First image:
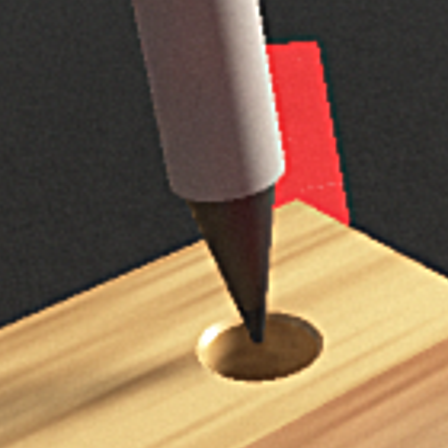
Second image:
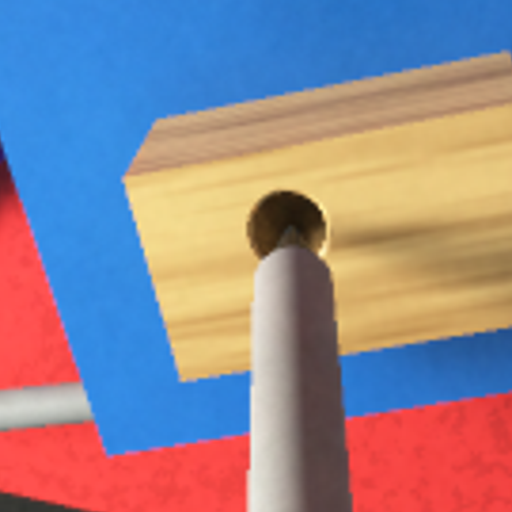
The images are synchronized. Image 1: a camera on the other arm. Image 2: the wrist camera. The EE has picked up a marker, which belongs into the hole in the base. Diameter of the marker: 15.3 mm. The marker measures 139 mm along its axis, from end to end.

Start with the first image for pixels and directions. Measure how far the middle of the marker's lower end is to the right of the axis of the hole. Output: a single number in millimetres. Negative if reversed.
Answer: -0.2
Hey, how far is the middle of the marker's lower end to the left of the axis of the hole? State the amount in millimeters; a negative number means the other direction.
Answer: 0.2
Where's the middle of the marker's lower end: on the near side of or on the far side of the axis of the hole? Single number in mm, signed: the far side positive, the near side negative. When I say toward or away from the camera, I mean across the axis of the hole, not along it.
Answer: -1.1
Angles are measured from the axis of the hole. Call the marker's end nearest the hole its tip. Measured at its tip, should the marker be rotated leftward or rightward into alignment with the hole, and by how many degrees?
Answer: Leftward, 6°
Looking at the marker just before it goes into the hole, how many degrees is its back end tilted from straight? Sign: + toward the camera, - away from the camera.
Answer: -2°
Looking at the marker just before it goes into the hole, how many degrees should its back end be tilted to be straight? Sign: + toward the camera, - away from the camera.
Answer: +2°
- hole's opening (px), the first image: (260, 345)
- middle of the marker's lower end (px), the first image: (258, 341)
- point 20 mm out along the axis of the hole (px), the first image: (251, 220)
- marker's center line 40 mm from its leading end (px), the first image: (209, 76)
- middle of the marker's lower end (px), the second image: (291, 229)
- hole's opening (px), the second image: (288, 230)
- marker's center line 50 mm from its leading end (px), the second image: (295, 344)
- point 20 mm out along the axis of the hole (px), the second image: (282, 265)
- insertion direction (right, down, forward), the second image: [0.03, -0.57, 0.82]
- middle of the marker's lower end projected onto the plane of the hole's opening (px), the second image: (292, 226)
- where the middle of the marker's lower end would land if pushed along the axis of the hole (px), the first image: (259, 349)
